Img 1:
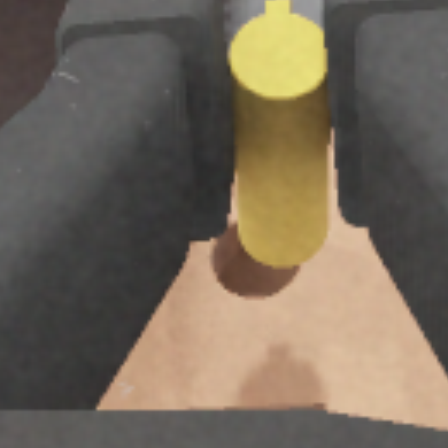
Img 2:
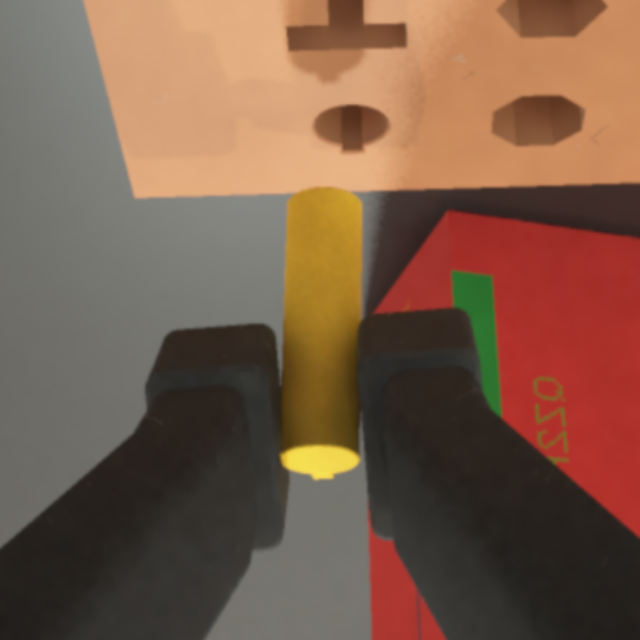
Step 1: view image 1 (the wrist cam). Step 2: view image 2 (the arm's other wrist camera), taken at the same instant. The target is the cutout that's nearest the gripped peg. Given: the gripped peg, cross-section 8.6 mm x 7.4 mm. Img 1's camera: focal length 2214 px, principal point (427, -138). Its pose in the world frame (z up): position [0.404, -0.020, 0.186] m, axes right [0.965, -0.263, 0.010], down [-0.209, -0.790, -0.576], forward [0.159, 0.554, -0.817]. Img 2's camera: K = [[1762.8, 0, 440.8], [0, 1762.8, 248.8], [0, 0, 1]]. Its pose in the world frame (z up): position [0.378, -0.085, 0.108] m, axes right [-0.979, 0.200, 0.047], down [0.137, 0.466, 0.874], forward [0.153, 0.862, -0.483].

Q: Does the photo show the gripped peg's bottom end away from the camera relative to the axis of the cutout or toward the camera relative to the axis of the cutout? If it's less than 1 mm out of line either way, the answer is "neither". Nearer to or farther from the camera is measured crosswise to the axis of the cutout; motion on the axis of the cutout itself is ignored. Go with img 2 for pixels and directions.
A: Toward
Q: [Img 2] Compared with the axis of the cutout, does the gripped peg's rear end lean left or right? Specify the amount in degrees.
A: Left, 2.0°
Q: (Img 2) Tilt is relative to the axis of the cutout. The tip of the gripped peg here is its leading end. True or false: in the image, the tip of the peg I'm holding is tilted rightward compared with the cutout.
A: True
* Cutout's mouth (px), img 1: (256, 256)
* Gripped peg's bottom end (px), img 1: (283, 227)
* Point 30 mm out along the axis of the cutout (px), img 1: (235, 84)
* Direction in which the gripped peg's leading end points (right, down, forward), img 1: [-0.04, 0.60, 0.80]
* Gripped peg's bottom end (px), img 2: (324, 204)
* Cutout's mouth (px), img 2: (351, 126)
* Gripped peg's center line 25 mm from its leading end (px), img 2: (319, 442)
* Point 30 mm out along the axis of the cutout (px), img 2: (358, 393)
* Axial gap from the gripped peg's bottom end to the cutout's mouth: 10.7 mm
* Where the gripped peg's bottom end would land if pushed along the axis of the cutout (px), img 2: (323, 113)
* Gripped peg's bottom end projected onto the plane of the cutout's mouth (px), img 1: (288, 281)
